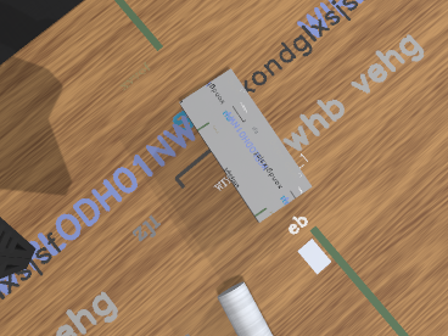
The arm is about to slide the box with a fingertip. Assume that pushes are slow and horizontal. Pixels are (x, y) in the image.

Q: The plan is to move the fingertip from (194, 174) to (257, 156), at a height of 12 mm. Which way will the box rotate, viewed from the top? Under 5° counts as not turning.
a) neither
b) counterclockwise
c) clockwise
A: b

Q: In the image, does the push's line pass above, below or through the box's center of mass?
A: Below it

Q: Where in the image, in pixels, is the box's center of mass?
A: (244, 146)
